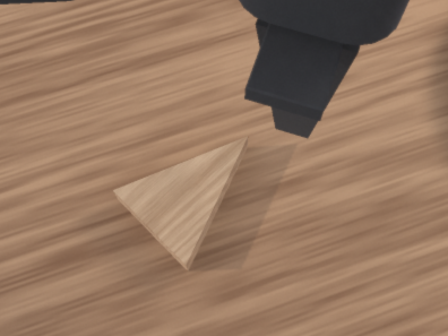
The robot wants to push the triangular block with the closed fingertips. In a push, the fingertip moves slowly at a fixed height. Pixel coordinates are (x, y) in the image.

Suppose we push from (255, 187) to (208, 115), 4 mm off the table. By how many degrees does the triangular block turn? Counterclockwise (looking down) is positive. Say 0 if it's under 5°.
35
